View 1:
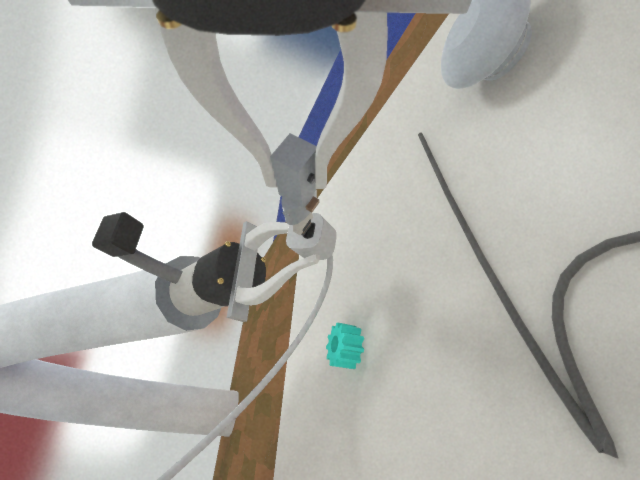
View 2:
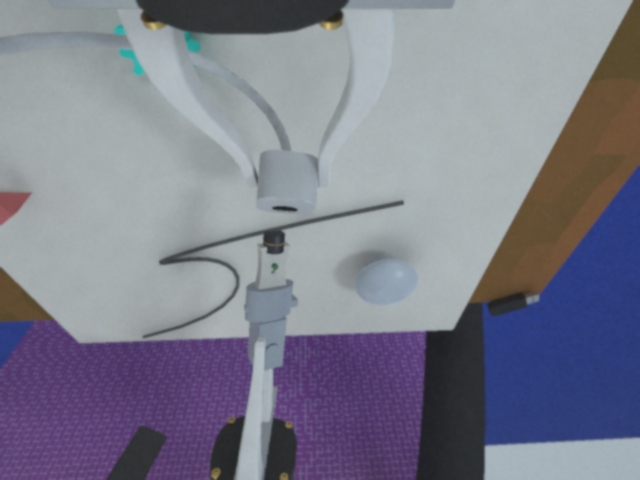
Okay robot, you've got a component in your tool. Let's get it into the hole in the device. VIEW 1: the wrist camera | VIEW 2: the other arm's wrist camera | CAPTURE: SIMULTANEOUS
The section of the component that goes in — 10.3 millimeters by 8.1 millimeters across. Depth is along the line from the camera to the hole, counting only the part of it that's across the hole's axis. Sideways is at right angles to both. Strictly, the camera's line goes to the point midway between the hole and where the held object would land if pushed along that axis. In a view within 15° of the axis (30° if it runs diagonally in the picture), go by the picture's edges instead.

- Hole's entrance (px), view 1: (309, 230)
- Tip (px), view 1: (303, 228)
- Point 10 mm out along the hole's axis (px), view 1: (301, 223)
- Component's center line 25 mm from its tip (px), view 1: (301, 209)
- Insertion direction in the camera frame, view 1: [0.46, 0.41, 0.79]
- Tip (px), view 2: (274, 232)
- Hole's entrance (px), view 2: (284, 209)
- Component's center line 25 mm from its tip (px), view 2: (270, 279)
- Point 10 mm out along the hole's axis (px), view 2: (283, 230)
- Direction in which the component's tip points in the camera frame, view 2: [0.12, -0.94, -0.33]
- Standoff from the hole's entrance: 1.11 cm
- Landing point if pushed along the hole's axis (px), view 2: (276, 209)
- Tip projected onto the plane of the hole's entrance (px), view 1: (312, 235)

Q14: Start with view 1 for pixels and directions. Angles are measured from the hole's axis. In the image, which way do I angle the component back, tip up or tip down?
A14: Tip up

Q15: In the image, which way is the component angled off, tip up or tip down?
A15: Tip down

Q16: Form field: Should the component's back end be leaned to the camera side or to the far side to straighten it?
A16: The back end should be leaned 22° to the far side.

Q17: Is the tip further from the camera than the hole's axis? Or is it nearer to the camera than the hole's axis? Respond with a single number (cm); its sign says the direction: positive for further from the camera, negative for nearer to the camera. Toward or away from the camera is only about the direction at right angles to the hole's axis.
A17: -0.47

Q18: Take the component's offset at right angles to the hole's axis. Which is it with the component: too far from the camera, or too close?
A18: Too close to the camera, 4.7 mm.

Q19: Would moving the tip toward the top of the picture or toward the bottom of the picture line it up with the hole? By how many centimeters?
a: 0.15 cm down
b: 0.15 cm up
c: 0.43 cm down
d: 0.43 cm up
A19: b

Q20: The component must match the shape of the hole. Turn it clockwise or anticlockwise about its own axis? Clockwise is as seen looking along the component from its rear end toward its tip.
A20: Anticlockwise
